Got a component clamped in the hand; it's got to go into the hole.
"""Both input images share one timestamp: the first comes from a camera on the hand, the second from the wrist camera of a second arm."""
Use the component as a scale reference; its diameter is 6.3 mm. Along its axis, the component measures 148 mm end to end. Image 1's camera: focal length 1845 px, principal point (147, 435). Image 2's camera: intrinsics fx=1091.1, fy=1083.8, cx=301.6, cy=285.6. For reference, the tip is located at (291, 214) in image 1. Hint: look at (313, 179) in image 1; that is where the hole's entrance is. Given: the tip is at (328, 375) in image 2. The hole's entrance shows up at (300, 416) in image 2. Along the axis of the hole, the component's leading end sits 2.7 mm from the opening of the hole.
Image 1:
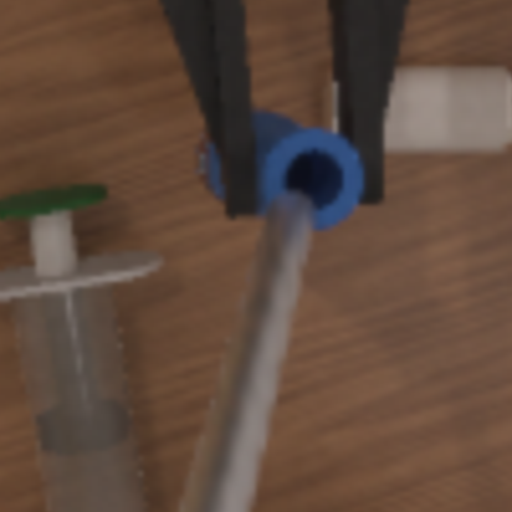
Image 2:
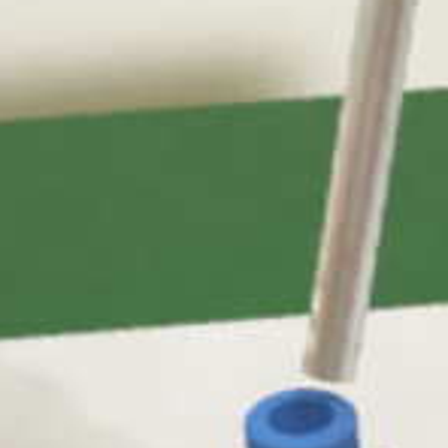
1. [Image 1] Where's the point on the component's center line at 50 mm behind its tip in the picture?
(248, 380)
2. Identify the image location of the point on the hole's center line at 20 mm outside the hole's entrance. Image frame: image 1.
(336, 186)
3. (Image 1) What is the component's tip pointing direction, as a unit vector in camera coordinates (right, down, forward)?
[0.16, -0.45, 0.88]
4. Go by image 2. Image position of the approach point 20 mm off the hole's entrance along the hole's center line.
(286, 257)
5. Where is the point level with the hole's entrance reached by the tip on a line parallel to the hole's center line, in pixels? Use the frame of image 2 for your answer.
(329, 395)
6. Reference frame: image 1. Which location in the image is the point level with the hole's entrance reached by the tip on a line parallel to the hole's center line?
(288, 213)
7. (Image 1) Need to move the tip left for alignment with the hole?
no
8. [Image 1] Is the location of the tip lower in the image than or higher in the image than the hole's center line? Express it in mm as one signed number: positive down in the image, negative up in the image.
4.3
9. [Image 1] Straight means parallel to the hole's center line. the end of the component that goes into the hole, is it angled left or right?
right
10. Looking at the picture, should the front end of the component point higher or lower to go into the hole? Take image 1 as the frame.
lower
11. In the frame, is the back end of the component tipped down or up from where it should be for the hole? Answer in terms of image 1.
down
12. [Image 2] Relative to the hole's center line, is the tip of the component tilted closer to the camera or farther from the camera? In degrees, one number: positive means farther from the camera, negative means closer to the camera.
-16.1
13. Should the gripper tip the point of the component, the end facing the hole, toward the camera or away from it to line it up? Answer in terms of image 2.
Away from it
